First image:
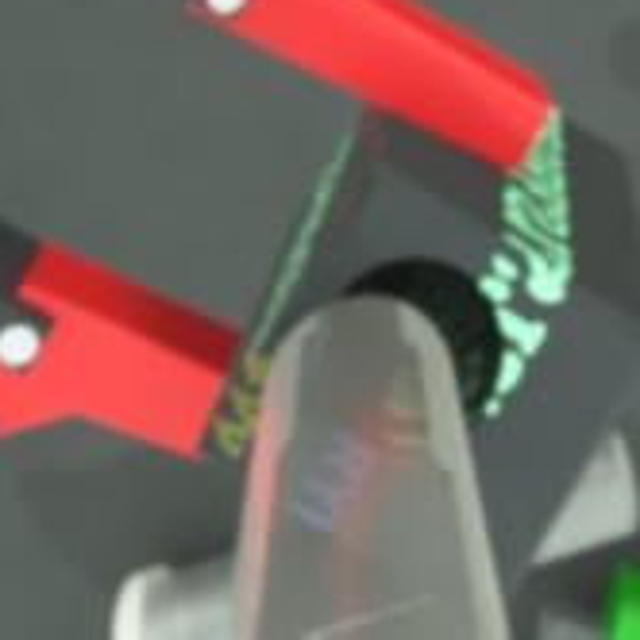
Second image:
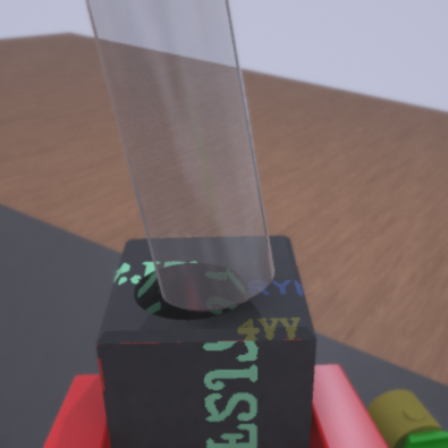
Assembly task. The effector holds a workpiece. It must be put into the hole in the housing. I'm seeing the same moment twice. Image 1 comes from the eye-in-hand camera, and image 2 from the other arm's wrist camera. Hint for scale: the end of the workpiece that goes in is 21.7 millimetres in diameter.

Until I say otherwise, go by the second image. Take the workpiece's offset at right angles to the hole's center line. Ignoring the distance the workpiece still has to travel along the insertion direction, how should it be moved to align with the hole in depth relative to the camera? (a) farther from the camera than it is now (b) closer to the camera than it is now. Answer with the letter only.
a
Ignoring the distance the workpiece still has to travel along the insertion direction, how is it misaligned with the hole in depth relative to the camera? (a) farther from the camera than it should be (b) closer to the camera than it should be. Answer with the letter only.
b
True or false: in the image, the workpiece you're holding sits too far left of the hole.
False
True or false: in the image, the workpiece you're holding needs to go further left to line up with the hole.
True
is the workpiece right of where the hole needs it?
yes
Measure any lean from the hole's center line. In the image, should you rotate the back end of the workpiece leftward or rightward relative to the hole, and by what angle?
Rightward, 9°
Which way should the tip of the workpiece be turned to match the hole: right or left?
Left
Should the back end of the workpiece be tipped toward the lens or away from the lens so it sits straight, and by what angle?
Toward the lens, 3°
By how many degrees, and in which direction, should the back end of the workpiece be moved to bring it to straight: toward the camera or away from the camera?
3°, toward the camera
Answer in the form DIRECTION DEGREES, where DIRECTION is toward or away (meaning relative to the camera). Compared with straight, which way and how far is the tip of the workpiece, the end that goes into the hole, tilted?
toward 3
